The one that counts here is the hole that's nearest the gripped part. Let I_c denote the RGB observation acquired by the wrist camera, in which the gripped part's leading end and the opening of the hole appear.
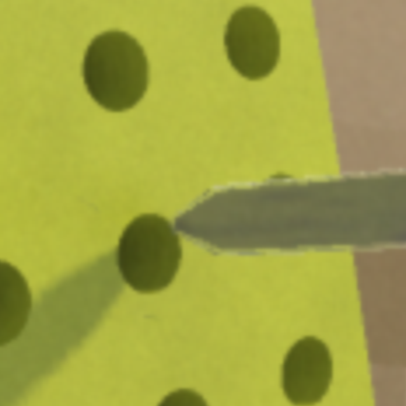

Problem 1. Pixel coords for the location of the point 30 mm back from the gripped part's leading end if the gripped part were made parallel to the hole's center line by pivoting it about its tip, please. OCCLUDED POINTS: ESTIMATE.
[342, 228]
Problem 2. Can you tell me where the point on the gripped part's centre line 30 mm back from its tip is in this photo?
[361, 211]
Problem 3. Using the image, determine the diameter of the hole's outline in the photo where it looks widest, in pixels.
81 px
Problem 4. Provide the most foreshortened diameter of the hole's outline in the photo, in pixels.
64 px
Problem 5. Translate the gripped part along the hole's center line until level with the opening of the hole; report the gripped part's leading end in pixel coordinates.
[166, 223]
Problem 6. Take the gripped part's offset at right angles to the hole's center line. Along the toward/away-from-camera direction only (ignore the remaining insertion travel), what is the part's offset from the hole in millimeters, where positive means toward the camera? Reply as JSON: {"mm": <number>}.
{"mm": -2.6}
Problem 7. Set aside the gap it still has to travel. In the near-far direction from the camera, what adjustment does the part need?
Move it nearer the camera.
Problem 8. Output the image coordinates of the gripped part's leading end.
[175, 223]
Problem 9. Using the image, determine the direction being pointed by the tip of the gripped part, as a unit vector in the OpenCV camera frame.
[-0.69, 0.06, 0.72]
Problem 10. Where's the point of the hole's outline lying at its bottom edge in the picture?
[147, 294]
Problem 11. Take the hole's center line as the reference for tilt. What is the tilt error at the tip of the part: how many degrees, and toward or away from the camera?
7° toward the camera
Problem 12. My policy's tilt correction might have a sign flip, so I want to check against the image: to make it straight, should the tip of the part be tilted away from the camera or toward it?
The tip should be tilted away from the camera.
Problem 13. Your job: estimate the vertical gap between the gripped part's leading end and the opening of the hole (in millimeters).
1.8 mm
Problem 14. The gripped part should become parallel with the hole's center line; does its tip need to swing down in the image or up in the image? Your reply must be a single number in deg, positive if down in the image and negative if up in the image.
-4
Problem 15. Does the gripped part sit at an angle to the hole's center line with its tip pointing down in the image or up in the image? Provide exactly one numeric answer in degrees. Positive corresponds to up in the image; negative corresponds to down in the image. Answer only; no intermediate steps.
-4
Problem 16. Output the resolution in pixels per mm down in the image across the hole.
7.7
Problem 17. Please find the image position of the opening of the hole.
[149, 253]
